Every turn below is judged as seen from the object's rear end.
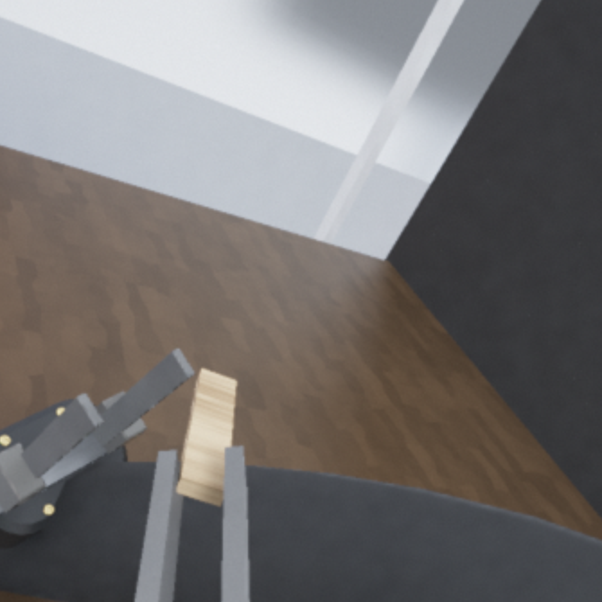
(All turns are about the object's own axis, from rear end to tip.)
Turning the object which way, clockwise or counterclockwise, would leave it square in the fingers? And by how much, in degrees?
Counterclockwise, 25°
